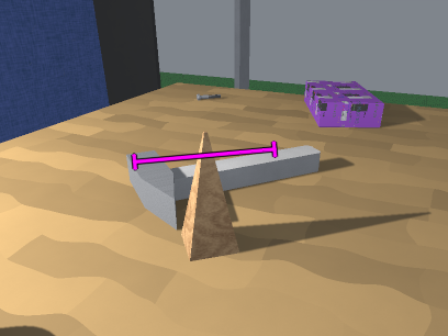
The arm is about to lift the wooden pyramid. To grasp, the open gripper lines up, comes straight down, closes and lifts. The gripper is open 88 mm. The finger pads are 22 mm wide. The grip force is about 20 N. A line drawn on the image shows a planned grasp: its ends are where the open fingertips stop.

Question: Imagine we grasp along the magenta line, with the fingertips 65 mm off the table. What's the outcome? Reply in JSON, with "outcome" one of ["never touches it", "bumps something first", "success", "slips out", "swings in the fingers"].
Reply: {"outcome": "success"}
